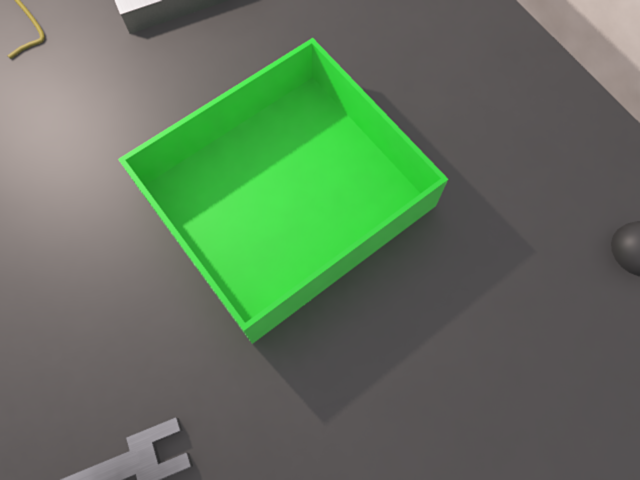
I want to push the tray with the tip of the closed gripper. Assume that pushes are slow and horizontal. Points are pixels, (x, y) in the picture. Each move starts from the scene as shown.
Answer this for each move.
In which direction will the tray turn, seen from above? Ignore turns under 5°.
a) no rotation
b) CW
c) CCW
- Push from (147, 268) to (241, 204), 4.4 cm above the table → a
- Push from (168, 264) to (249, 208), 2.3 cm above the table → a
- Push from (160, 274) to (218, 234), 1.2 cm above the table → a
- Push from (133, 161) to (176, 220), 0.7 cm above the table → c
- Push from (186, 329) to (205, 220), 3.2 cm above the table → b
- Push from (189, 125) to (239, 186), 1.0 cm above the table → c
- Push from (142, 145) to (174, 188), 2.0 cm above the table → c
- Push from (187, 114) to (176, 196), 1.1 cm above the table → c
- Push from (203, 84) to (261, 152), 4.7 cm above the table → a
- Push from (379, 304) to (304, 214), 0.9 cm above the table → a
